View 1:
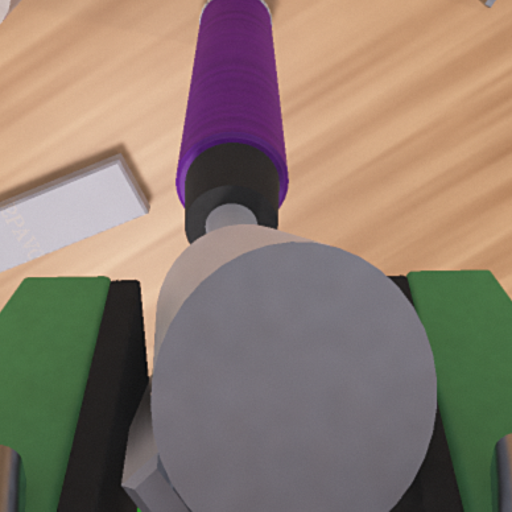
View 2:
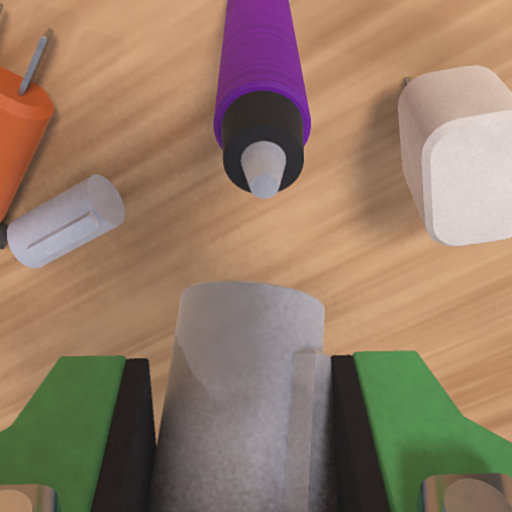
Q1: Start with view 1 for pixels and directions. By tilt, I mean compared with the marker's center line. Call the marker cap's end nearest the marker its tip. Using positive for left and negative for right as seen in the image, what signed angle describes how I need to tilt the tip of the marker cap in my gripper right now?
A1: -5°
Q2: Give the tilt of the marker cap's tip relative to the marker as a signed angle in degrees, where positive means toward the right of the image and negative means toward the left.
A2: -5°
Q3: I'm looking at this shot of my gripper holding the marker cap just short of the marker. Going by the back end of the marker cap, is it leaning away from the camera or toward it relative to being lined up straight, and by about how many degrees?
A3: Toward the camera, 31°
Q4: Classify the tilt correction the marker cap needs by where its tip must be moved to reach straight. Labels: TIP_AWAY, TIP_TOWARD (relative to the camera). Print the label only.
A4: TIP_TOWARD
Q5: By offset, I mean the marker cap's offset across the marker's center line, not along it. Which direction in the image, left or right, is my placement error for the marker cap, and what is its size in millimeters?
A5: Right, 1 mm
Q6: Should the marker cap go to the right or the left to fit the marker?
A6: It should go to the left.
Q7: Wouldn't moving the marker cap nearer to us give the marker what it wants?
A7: No
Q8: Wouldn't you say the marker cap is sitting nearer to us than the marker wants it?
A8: Yes
